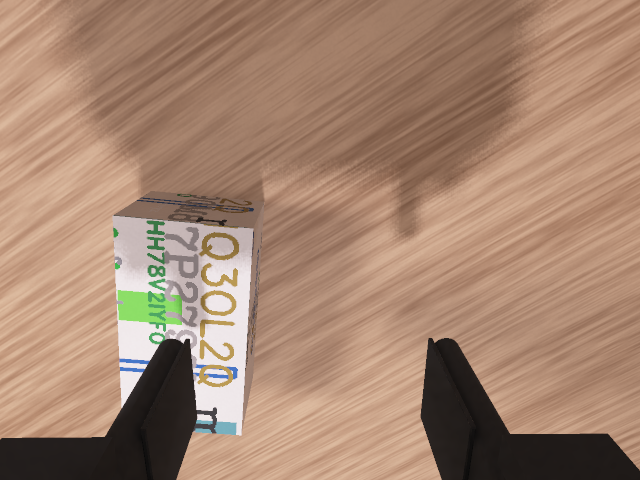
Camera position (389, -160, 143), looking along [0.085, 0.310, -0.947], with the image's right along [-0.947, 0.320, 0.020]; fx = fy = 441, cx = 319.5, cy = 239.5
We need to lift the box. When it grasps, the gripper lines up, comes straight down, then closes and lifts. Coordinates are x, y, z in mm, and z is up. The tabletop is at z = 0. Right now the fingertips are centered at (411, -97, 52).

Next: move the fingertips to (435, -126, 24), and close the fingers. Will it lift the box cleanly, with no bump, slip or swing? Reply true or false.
true

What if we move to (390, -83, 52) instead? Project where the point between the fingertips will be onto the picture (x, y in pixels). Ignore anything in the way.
(409, 400)

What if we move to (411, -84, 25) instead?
(323, 358)
